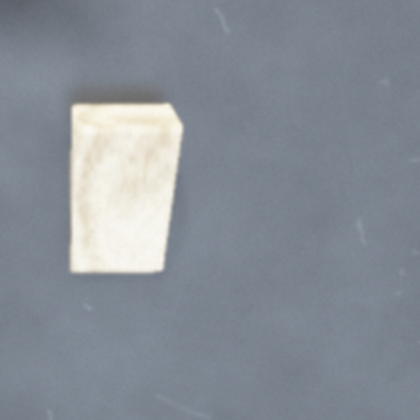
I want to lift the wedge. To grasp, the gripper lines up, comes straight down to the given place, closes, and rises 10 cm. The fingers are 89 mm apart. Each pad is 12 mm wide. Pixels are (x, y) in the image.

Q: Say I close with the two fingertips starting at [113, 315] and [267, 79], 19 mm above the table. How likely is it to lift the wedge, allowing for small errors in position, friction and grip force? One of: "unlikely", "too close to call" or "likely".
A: unlikely
